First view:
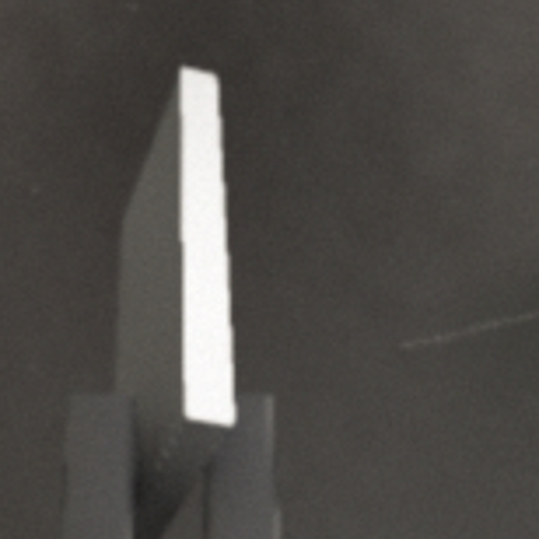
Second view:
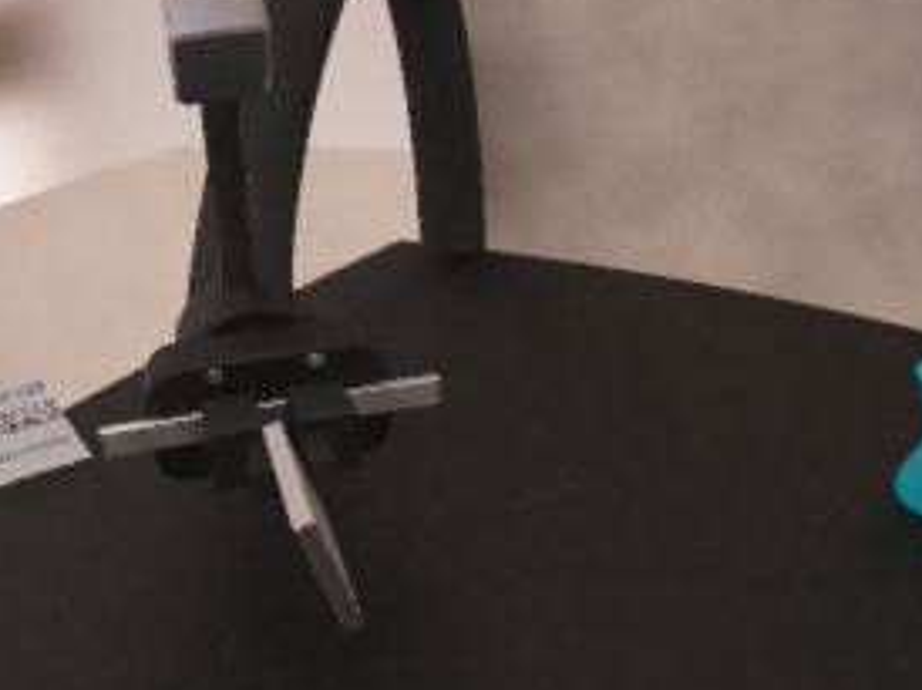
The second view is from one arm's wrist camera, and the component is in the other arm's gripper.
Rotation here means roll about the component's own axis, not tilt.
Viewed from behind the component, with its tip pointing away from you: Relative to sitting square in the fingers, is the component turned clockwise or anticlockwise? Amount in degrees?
Clockwise, 17 degrees
